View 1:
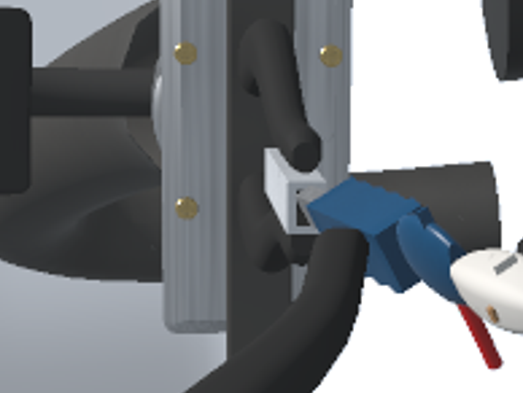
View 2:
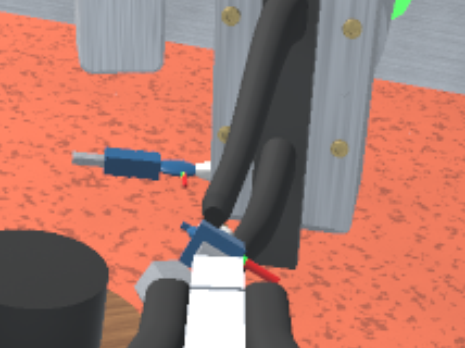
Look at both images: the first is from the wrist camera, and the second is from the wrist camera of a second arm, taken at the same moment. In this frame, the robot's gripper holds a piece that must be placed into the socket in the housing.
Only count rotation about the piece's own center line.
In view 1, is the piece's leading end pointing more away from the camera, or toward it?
away

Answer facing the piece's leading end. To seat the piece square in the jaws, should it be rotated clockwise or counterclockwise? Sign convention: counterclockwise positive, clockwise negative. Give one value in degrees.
+29

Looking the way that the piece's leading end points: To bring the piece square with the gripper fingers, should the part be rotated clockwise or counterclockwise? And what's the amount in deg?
29° clockwise
